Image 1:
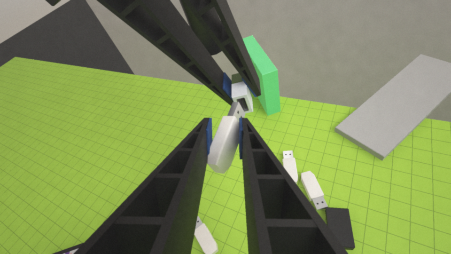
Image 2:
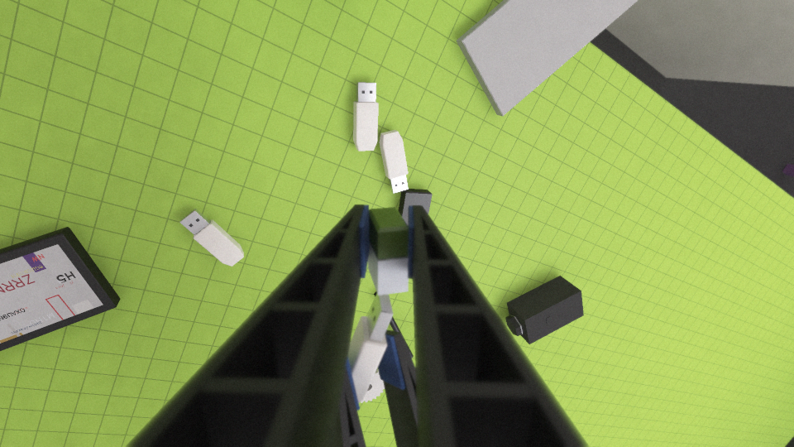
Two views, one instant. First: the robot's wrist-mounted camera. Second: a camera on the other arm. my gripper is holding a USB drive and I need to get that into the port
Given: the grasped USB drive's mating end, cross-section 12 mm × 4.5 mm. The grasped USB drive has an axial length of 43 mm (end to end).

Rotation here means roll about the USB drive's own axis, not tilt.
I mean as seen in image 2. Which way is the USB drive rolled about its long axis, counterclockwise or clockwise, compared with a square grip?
clockwise

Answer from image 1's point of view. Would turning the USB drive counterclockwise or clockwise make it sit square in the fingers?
clockwise

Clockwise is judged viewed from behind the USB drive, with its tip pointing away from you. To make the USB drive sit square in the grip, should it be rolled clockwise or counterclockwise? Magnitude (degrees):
24° clockwise

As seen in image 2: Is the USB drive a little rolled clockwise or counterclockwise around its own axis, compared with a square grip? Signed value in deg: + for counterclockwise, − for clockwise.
-24
